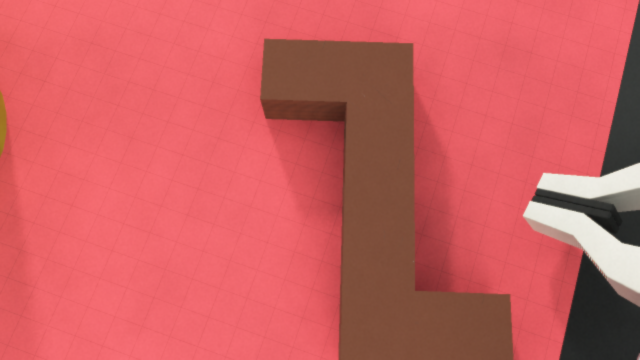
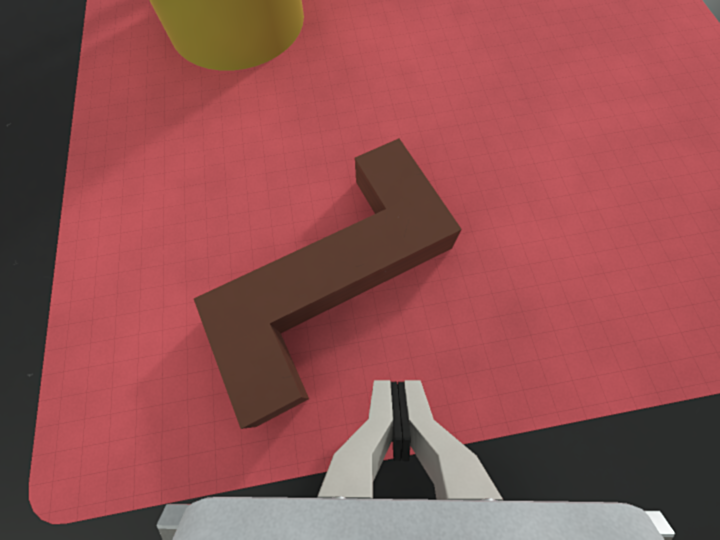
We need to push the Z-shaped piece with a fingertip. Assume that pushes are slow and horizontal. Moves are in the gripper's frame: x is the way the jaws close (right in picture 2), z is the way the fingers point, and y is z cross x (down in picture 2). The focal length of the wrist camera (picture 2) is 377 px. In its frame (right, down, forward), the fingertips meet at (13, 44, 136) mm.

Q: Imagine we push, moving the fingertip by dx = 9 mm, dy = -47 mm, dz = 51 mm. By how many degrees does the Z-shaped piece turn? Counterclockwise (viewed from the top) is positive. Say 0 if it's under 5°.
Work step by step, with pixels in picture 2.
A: The push goes from (396, 391) to (413, 221).
In picture 2, it goes mostly up.
The center of mass is at (333, 271).
The push's line passes right of the center of mass.
Pushing up, right of the center of mass, turns it counterclockwise.
Answer: 16

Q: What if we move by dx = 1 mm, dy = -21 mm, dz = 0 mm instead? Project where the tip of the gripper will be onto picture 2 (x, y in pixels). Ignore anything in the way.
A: (400, 345)

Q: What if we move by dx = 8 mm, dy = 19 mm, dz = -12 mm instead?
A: (420, 458)
